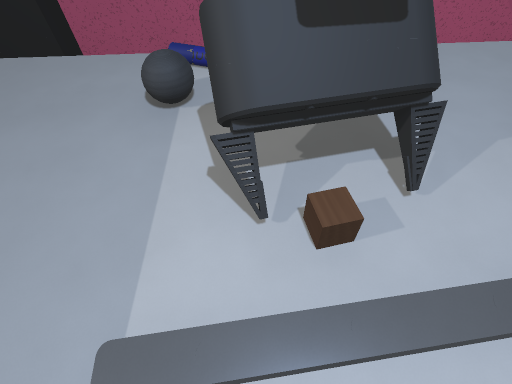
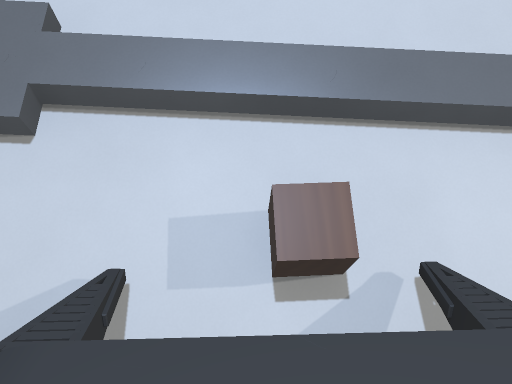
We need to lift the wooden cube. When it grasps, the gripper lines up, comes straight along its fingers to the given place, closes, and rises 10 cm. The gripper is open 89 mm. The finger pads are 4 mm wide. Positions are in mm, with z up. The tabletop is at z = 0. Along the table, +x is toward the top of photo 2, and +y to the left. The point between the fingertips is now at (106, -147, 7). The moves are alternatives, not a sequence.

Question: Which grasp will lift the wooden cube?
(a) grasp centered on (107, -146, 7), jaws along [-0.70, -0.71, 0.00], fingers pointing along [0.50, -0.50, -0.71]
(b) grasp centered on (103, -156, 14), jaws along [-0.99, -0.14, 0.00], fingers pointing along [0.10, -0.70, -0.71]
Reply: (b)
